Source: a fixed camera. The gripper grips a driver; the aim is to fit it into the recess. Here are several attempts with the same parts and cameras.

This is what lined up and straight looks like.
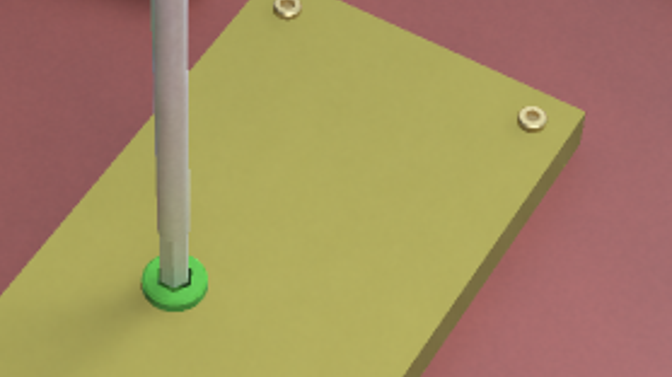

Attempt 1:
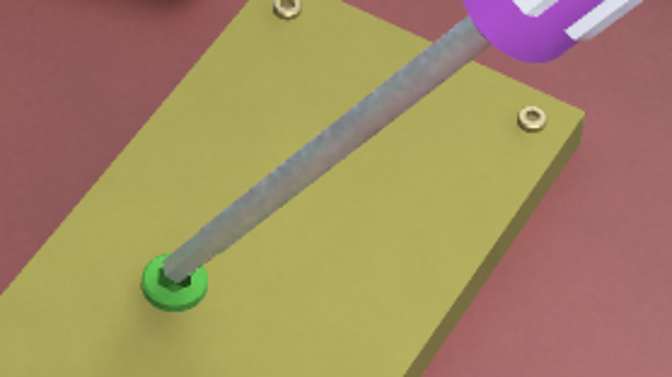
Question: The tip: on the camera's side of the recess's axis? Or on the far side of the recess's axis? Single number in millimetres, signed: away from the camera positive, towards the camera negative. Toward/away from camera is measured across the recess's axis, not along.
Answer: 0.0

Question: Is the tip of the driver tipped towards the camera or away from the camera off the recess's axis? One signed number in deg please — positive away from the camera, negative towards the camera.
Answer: 12

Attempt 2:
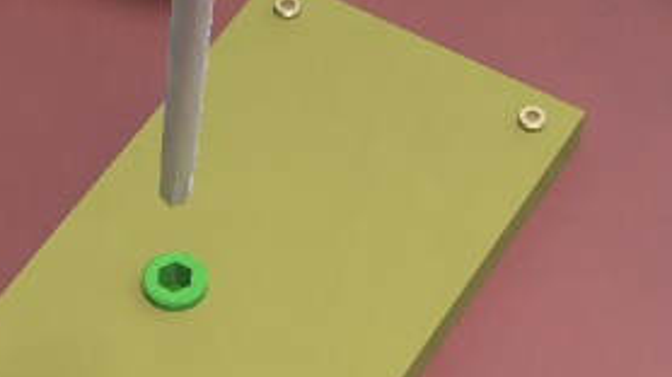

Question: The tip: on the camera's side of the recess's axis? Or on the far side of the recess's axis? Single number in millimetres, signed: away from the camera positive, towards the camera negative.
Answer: -3.3

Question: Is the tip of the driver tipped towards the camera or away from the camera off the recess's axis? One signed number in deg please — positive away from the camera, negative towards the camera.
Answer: 19

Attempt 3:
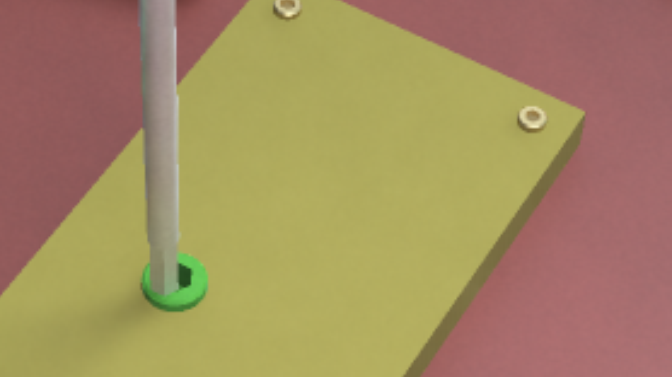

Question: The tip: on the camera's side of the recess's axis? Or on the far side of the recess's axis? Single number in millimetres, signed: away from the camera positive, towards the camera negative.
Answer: -1.3

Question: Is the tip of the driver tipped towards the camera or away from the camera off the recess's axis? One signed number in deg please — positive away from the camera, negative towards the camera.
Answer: 0

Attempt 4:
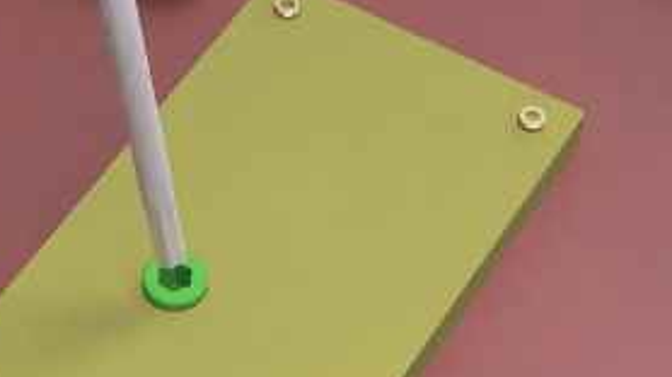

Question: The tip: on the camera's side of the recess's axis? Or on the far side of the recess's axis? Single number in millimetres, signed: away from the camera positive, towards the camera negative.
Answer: -2.0

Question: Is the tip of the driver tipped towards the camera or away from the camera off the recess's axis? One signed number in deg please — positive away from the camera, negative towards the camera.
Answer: -10

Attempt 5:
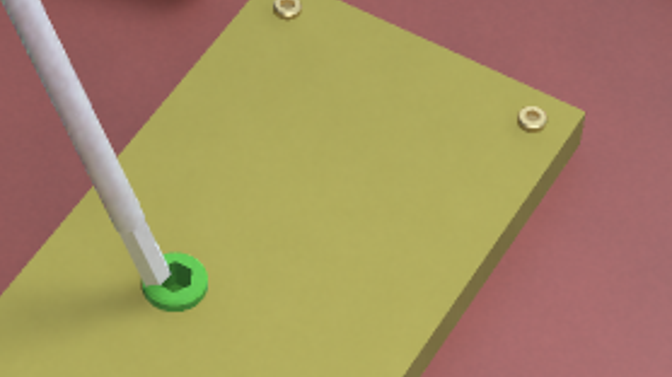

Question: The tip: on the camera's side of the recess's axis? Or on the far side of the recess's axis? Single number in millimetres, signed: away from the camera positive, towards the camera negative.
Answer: -0.9

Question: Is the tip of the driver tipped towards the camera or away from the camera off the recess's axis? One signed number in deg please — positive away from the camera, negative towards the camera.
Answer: -11

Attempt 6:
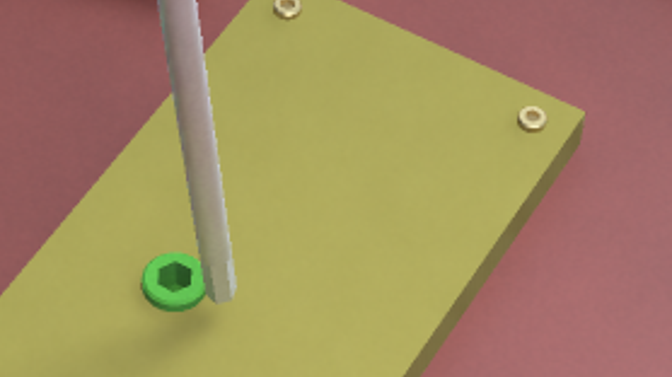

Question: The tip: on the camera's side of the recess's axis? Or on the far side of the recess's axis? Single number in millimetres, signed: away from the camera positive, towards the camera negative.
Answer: -3.8

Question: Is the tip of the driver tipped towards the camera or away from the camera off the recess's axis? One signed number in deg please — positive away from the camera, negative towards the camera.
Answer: 7

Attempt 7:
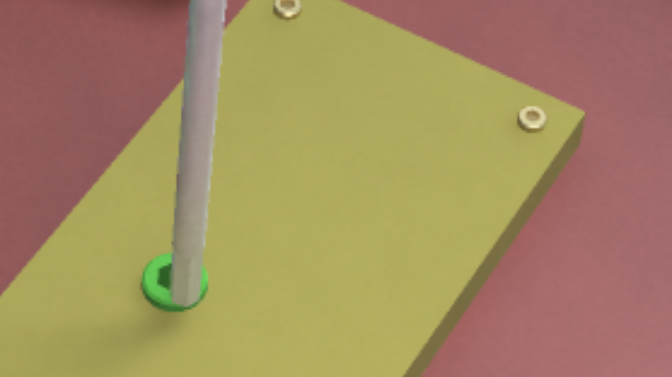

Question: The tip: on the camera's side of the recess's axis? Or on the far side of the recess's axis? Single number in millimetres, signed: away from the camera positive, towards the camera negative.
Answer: -4.2

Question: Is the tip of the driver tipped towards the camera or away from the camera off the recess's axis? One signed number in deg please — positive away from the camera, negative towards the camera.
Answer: -4
